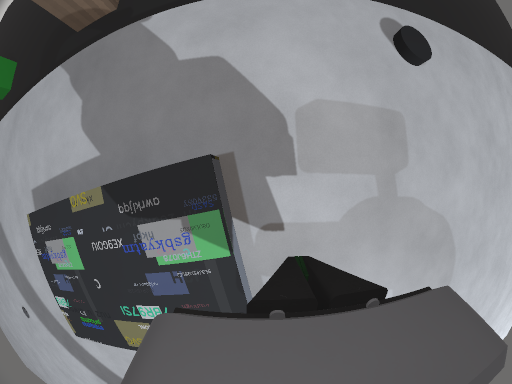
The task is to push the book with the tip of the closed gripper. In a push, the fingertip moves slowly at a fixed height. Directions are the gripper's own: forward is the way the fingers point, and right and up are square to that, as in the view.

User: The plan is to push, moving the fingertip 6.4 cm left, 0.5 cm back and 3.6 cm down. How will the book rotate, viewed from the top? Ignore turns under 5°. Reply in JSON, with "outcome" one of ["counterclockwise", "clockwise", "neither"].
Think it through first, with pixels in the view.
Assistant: The push goes from (297, 258) to (195, 305).
In the view, it goes mostly left.
The center of mass is at (115, 278). Projected to the push's height, it's at (112, 281).
The push's line passes below the center of mass.
Pushing left, below the center of mass, turns it clockwise.
Answer: {"outcome": "clockwise"}

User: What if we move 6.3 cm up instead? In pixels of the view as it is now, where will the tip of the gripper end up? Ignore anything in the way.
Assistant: (304, 146)
